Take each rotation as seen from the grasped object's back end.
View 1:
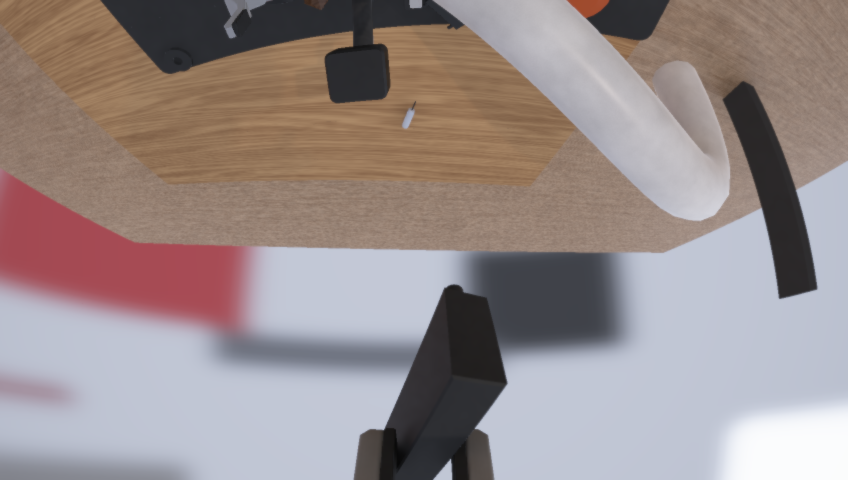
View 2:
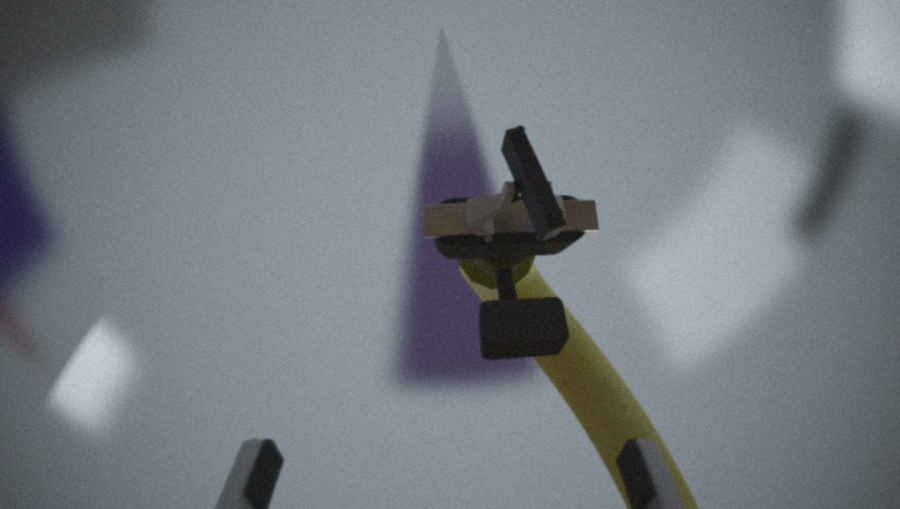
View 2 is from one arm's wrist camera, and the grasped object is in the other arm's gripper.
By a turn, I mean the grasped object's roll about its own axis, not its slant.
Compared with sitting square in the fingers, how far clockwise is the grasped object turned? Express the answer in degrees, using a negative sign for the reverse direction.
16.9
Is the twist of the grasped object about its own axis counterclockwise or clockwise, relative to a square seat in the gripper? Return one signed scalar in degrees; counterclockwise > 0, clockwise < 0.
-16.9
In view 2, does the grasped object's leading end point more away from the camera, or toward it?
toward
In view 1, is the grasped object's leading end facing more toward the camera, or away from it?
away
